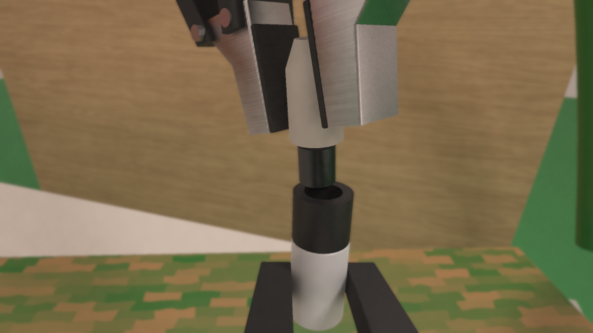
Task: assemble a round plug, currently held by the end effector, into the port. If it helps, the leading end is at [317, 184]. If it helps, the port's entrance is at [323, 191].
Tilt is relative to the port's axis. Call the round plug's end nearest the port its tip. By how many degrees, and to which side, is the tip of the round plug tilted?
4° to the right
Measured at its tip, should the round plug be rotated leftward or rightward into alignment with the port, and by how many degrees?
Leftward, 4°
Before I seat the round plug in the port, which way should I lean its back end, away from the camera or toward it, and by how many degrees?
Away from the camera, by 4 degrees.
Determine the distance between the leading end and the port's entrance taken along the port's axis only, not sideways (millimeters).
1.5 mm
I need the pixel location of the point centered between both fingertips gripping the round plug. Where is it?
[317, 125]
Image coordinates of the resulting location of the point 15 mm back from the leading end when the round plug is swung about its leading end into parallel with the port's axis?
[320, 133]
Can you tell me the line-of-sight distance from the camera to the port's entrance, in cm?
10.1 cm
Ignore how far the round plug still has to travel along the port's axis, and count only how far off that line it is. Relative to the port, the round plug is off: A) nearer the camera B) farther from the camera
B
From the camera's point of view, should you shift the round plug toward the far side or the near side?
The near side
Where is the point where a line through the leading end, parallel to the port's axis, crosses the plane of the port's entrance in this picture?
[317, 189]
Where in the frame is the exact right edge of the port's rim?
[342, 192]
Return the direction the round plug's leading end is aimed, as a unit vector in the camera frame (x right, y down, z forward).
[0.05, 0.91, 0.41]
